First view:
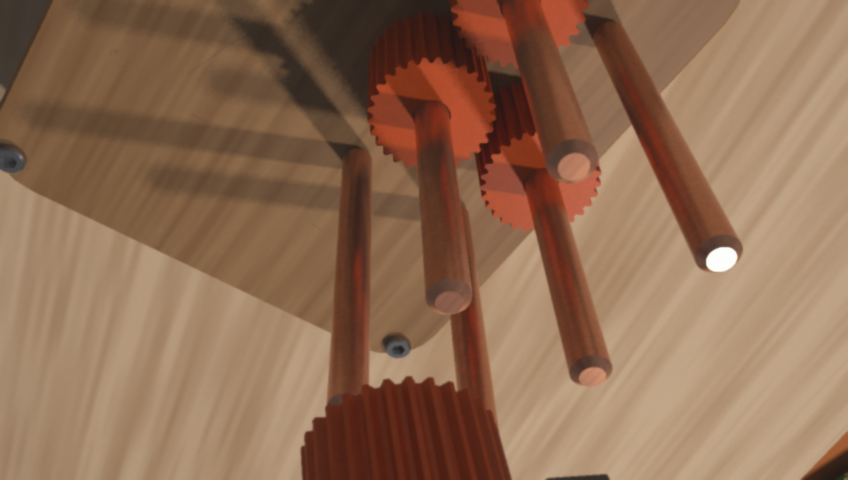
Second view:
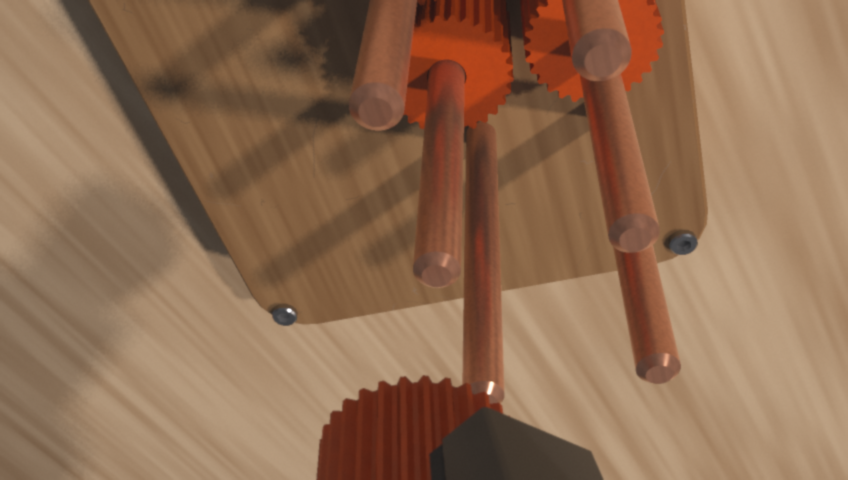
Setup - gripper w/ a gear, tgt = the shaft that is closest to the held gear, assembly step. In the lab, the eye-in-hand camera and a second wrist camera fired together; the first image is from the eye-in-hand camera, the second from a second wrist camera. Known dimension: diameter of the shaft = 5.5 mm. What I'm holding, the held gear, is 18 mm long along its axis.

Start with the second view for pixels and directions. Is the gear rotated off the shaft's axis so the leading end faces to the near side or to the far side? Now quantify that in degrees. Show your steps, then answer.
If it were straight, the gear would be seen about 53° from end-on
It's seen about 48° from end-on
Its rear end leans 53 - 48 = 5° to the near side, so its leading end points to the far side
Answer: far side, 5 deg

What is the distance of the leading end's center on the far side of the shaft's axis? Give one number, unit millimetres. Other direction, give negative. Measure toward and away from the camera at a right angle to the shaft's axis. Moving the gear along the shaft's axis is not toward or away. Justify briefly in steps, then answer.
The second view: leading end at [418, 447], shaft at [436, 276]
The first view: leading end at [400, 447], shaft at [449, 302]
Let g be the gap along the axis, d the offset away from the second view's camera, and s the offset to the right in the second view
s ≈ -0.9 mm
In the second view it looks 17.3 mm out along the axis: 0.67 g + 0.74 d + 0.01 s = 17.3
In the first view it looks -6.3 mm across the axis (right is positive): -0.85 d + 0.52 s = -6.3
Solving: g = 18.3 mm, d = 6.9 mm
Answer: +6.9

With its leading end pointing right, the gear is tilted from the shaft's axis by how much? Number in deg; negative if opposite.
-4
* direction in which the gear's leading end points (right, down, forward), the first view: [-0.15, -0.59, 0.79]
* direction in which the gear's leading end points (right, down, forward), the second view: [-0.03, -0.58, 0.82]
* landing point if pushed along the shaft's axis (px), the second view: [426, 319]
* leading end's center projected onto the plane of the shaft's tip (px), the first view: [397, 326]
